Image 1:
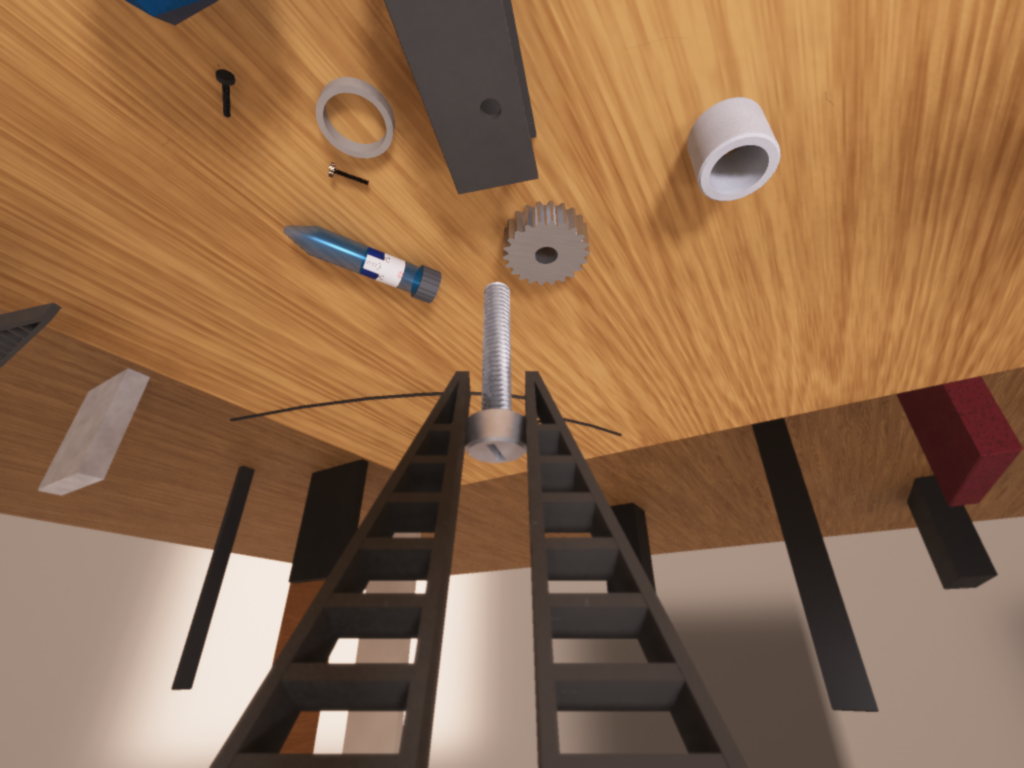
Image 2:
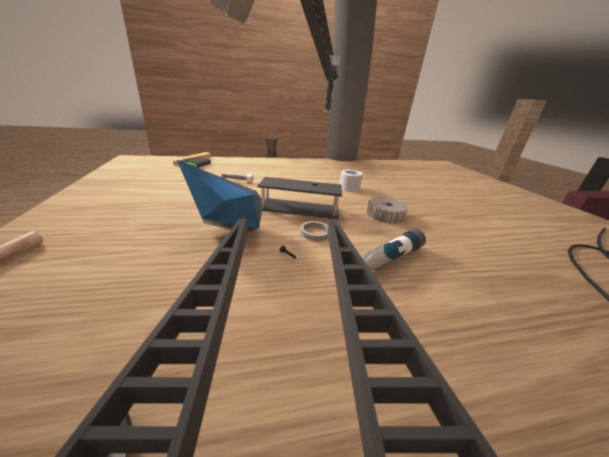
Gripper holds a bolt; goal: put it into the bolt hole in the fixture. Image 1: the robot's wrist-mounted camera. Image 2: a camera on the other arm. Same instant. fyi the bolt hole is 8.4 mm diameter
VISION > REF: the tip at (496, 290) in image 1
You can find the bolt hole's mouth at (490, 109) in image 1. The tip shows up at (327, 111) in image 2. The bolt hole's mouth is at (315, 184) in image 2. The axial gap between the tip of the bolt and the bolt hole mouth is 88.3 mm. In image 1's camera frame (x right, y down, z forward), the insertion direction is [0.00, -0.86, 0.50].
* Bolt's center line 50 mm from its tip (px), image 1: (496, 443)
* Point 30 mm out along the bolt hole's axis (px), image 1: (488, 157)
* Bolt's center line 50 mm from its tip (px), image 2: (332, 59)
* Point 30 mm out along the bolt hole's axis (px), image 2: (317, 161)
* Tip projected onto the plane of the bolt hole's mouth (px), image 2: (319, 184)
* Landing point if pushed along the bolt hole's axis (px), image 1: (500, 120)
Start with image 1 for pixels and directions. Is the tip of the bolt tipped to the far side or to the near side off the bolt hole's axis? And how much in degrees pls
Far side, 1°
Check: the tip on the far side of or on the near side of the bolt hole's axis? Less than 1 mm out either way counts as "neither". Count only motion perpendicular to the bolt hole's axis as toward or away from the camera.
Far side
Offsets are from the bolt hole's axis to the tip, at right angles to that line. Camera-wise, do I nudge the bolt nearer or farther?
nearer
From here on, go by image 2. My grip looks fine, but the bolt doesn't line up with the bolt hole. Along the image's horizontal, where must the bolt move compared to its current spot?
To the left of it.
